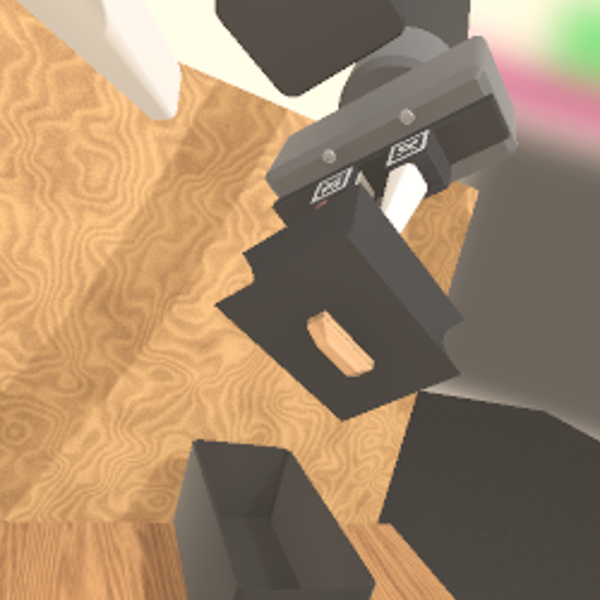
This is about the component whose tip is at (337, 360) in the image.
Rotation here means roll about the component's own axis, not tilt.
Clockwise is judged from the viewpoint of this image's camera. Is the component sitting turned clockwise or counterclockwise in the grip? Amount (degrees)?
Counterclockwise, 5°
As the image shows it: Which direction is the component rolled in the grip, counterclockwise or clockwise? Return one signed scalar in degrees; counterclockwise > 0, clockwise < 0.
5
